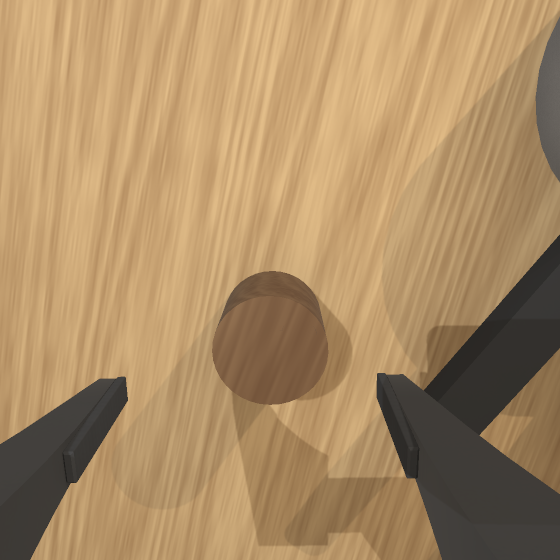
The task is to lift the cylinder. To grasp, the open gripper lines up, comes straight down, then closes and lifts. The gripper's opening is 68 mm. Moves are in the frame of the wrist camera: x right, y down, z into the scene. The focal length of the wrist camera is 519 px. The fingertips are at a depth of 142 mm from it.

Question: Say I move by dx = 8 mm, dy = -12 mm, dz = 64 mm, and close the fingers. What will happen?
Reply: It's held firmly, and lifts cleanly.
